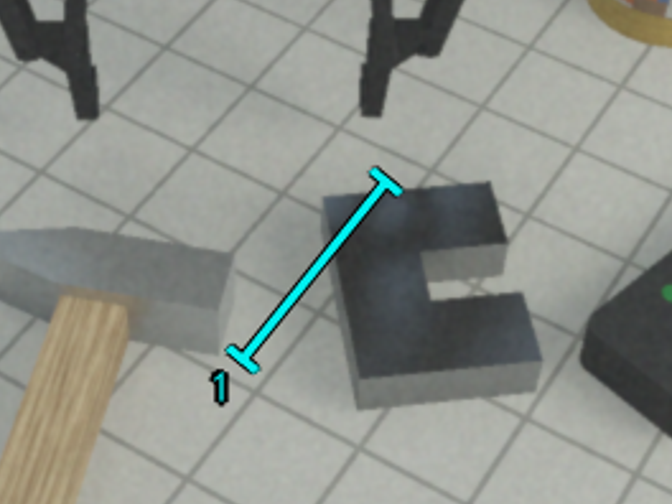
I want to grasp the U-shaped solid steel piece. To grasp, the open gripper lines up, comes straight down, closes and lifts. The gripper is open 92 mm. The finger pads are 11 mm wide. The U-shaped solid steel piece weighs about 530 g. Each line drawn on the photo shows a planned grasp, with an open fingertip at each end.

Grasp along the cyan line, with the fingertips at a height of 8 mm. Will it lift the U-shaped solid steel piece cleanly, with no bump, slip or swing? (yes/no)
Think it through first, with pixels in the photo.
Open fingertips: (242, 359) and (386, 181)
Way in: clear.
The fingers overlap it by 9 mm from their tips.
They meet a corner or a slope.
That's too steep for friction to hold.
Answer: no
